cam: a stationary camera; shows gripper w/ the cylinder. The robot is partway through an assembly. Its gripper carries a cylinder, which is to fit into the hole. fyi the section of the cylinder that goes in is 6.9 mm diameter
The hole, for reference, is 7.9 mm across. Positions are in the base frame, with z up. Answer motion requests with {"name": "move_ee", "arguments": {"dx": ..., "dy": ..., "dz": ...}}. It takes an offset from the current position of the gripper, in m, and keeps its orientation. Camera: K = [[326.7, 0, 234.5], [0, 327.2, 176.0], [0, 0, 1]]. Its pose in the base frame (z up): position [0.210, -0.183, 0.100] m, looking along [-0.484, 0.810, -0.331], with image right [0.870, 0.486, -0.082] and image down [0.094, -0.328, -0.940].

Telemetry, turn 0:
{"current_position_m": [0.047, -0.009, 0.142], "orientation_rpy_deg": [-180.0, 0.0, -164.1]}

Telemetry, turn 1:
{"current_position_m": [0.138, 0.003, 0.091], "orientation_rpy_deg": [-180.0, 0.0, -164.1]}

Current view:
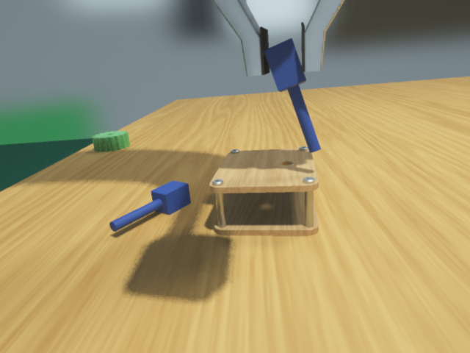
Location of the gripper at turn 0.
[0.047, -0.009, 0.142]

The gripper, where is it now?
[0.138, 0.003, 0.091]

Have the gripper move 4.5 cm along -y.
{"name": "move_ee", "arguments": {"dx": 0.000, "dy": -0.045, "dz": 0.000}}
